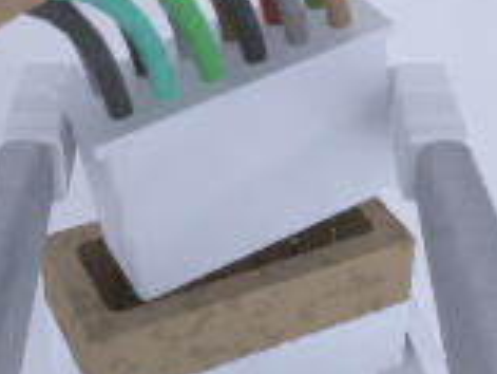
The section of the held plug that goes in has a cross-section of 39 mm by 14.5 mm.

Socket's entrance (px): [226, 237]
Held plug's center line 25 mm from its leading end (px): [224, 61]
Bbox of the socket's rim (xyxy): [72, 171, 378, 315]
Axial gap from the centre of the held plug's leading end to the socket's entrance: 3.4 mm
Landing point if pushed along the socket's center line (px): [253, 231]
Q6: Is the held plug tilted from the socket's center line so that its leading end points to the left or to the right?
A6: Right
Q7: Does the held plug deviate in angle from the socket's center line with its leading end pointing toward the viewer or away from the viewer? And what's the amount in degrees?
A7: Away, 3°
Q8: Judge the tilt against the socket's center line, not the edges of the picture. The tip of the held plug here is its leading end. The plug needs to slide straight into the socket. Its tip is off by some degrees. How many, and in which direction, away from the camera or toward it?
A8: 3 degrees, away from the camera.
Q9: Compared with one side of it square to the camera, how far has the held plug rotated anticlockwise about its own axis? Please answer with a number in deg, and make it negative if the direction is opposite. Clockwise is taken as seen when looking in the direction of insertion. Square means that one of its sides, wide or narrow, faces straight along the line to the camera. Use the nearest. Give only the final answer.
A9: 20
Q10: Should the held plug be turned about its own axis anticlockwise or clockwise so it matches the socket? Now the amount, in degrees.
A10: Clockwise, 1°
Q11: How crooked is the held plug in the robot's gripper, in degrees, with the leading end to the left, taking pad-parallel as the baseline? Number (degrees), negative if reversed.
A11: -9
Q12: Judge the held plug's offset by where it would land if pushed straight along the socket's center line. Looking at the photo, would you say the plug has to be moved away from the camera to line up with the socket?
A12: No
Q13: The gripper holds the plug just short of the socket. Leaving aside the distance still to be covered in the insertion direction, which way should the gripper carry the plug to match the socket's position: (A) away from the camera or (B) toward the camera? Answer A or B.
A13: B
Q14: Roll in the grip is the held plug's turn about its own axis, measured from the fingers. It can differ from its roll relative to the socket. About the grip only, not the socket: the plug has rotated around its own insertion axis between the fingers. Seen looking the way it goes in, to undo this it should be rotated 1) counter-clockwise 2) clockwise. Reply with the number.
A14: 2
